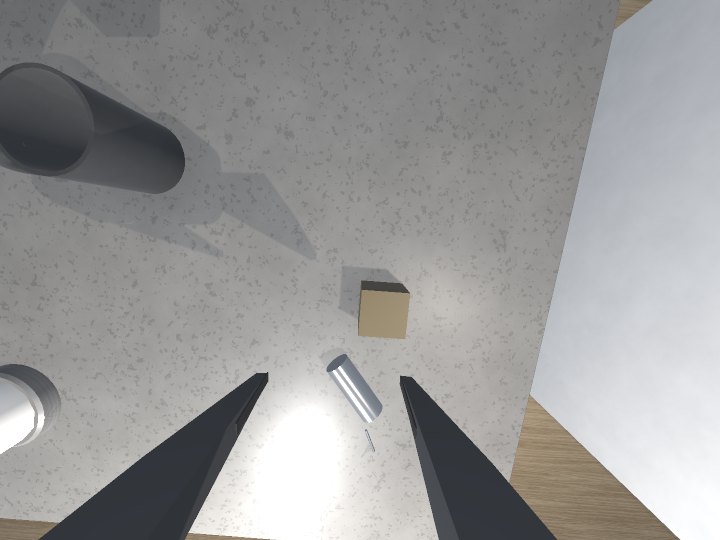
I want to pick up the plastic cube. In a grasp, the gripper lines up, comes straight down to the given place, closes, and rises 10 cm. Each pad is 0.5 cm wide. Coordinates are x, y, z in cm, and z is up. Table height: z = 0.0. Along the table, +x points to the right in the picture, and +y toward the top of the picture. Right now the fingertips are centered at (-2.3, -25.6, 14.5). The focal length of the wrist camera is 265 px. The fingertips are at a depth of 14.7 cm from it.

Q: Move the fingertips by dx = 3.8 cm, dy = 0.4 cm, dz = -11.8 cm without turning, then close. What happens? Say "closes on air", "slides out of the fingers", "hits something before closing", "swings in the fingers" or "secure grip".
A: secure grip

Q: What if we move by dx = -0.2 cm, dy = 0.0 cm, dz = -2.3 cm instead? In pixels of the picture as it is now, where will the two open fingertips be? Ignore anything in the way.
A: (276, 356) and (390, 359)

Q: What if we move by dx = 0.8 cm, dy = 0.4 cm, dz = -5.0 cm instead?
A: (301, 334) and (399, 336)
